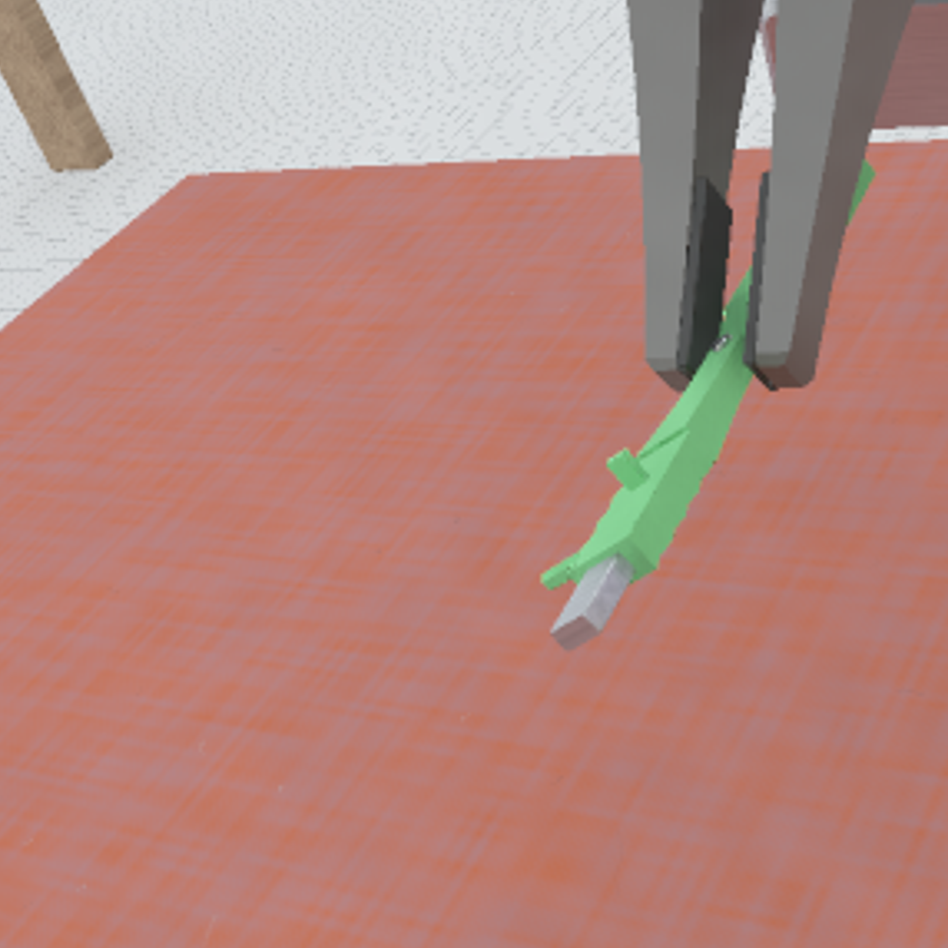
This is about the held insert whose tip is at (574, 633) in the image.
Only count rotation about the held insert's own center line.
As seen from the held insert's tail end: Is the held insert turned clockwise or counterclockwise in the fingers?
clockwise
